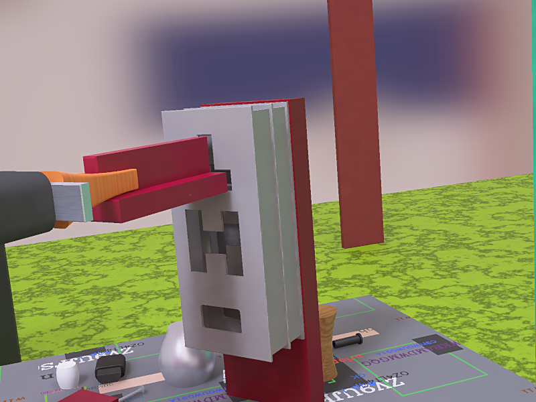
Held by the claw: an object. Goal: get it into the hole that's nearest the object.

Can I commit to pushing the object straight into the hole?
Yes. It's lined up and straight, so guide it straight in.
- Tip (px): (204, 164)
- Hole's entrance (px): (206, 163)
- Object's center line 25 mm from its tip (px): (182, 169)
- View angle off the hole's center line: 38 degrees
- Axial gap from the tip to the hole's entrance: 2.8 mm
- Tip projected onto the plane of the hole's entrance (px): (206, 163)
